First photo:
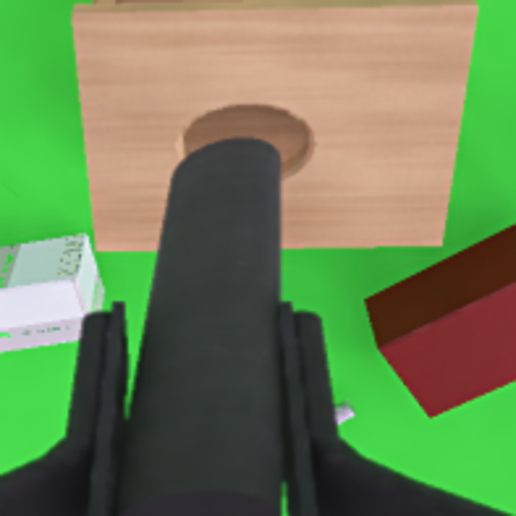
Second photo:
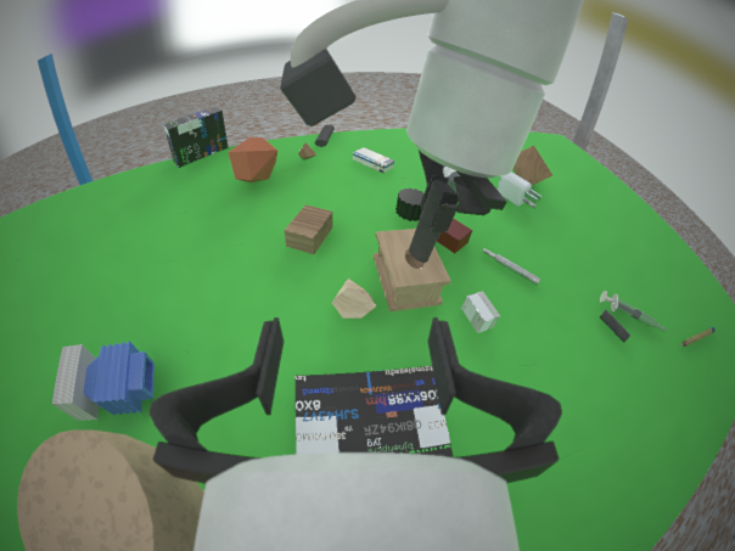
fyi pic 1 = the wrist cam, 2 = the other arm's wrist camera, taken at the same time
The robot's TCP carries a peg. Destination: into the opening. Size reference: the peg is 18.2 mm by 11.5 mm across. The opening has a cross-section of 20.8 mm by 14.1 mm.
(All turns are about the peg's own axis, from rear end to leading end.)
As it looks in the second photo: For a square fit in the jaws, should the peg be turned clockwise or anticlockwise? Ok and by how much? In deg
clockwise, 27°
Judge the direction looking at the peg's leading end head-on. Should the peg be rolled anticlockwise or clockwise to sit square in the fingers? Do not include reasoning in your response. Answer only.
anticlockwise
